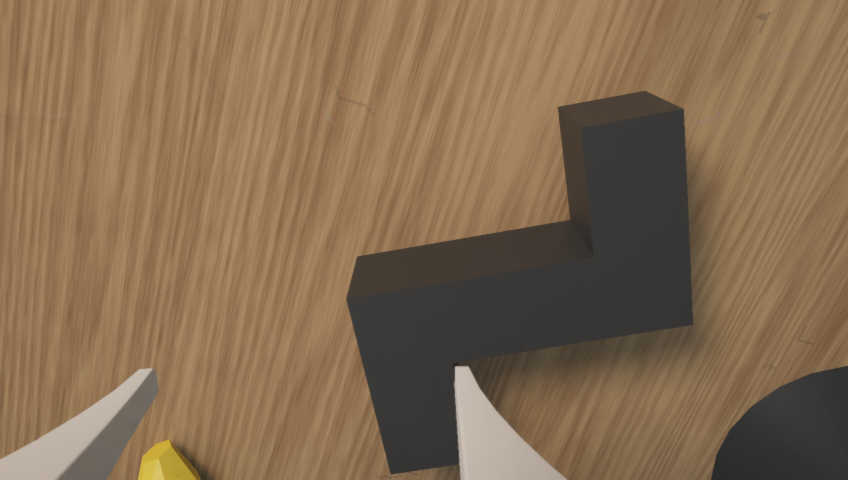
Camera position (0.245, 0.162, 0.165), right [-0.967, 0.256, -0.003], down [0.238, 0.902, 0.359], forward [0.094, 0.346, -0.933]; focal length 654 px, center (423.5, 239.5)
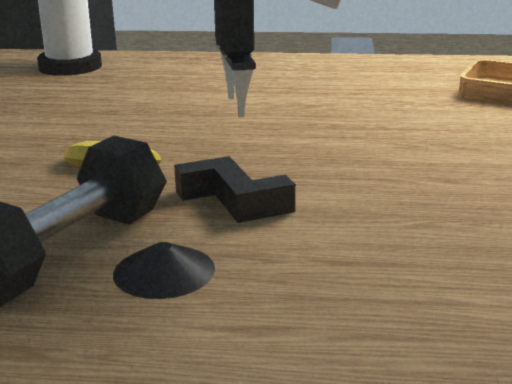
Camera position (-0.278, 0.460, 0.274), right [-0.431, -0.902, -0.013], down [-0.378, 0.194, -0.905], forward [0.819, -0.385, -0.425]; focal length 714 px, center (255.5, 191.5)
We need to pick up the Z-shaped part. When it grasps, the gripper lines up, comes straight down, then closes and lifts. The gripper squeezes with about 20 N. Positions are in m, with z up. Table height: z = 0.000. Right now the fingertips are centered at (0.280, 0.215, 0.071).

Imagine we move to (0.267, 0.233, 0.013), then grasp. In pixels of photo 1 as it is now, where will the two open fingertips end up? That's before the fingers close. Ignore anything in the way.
(319, 298) and (512, 297)

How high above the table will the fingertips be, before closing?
0.013 m

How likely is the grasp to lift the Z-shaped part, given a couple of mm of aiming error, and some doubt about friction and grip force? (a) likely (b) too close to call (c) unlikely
c
